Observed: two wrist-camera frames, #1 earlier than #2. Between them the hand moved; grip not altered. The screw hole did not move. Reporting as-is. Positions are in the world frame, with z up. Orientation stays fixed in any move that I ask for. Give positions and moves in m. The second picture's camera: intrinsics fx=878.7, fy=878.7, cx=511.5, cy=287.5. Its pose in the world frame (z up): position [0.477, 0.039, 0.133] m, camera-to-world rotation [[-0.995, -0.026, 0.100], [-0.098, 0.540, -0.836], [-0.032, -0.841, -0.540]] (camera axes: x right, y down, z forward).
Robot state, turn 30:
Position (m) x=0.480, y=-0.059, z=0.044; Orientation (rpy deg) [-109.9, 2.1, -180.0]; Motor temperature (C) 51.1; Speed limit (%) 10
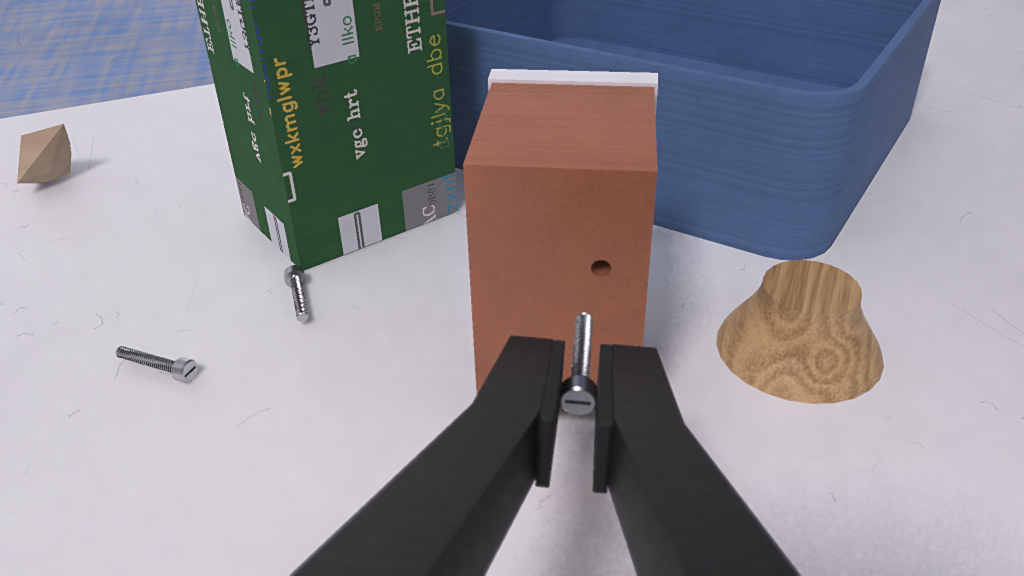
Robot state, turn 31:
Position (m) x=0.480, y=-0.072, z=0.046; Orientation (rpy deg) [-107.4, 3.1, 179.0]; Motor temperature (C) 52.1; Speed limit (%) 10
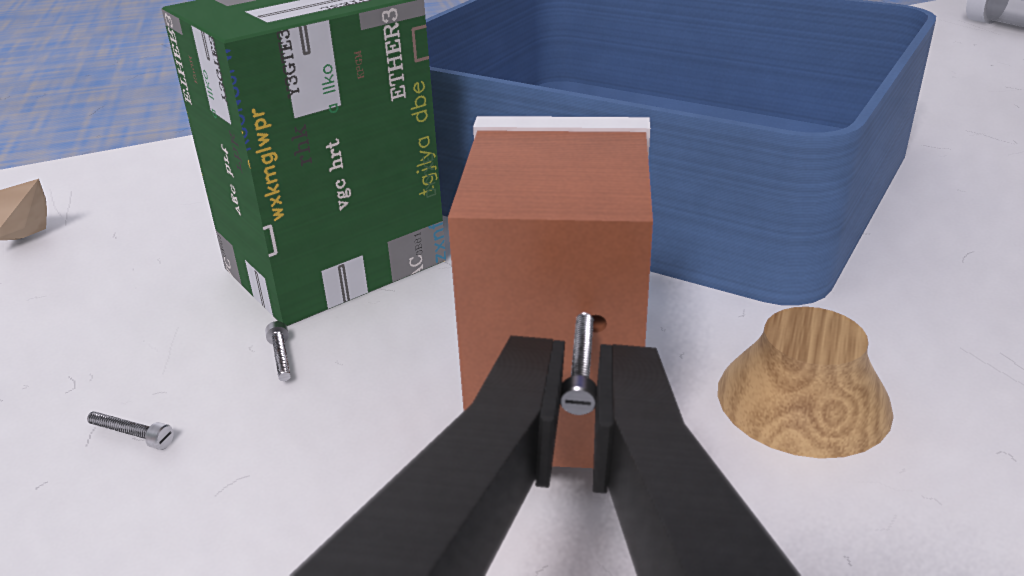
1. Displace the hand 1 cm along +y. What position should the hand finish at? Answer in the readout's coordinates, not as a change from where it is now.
x=0.480, y=-0.062, z=0.046

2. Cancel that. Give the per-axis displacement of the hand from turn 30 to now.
x=0.000, y=-0.013, z=0.002

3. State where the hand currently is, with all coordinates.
x=0.480, y=-0.072, z=0.046
